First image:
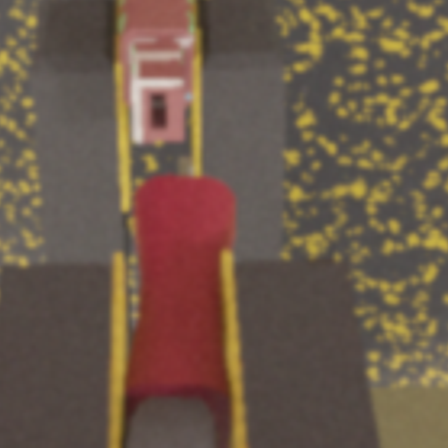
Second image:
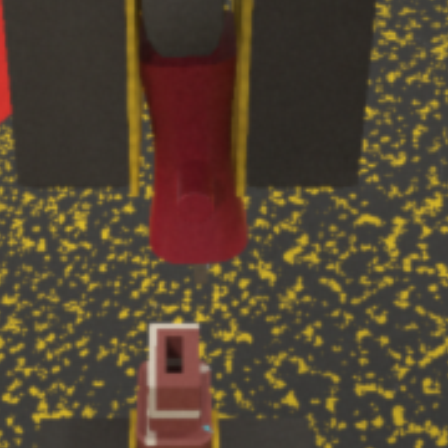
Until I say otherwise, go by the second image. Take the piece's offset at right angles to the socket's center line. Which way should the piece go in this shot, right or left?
It should go left.
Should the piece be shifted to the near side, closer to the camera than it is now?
Yes
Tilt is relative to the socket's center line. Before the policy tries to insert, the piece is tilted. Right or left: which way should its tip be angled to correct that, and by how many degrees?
Left, 3 degrees
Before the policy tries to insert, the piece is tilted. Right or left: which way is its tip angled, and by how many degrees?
Right, 3 degrees
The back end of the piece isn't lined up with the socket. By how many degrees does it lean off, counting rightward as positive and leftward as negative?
-3°
